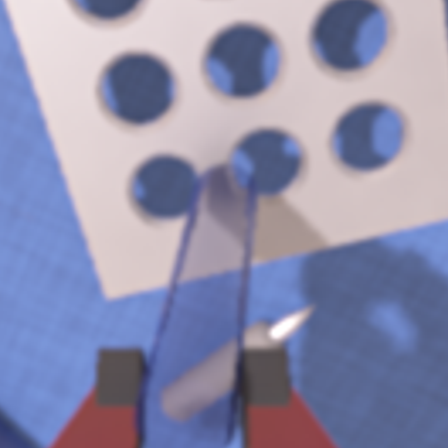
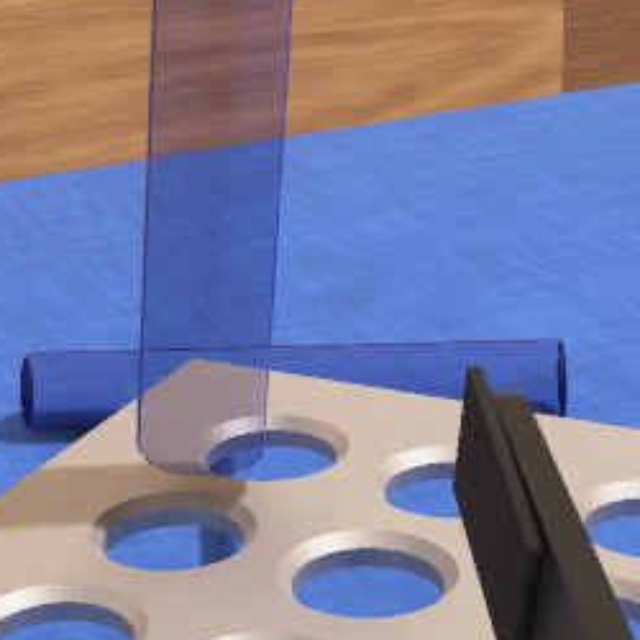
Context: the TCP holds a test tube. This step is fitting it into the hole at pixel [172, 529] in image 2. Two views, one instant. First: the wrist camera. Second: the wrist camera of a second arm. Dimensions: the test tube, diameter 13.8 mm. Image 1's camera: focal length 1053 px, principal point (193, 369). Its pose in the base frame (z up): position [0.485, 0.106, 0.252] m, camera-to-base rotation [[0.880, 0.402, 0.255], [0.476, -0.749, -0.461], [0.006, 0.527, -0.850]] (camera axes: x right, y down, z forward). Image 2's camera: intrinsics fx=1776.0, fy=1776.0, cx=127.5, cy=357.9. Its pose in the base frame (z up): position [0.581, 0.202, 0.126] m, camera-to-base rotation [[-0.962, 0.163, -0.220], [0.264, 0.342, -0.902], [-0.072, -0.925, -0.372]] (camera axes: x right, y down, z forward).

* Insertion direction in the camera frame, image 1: [-0.01, -0.53, 0.85]
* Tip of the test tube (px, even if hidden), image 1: (225, 193)
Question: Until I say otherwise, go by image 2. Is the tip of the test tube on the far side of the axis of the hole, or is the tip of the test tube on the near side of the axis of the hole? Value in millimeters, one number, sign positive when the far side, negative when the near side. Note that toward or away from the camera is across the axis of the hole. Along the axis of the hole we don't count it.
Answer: +9.3
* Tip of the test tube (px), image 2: (199, 453)
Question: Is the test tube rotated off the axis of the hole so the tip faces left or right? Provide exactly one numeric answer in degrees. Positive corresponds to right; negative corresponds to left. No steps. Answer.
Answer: -6.0
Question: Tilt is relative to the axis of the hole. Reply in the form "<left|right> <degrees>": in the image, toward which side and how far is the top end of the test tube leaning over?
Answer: right 6.0
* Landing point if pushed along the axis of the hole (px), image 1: (225, 186)
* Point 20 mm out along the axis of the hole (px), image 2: (160, 350)
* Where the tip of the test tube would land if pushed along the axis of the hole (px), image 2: (201, 487)
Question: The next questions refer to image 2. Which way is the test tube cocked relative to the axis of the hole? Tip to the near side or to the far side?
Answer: Near side
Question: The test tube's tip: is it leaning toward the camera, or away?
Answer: toward
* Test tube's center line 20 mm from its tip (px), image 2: (208, 276)
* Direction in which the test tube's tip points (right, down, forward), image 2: [-0.03, 0.94, 0.35]
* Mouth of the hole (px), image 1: (267, 166)
